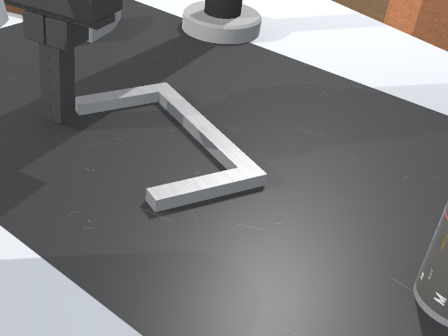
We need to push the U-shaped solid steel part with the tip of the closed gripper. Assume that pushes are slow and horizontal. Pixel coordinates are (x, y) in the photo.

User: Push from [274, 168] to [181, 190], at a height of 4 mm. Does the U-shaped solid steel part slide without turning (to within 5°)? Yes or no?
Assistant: No
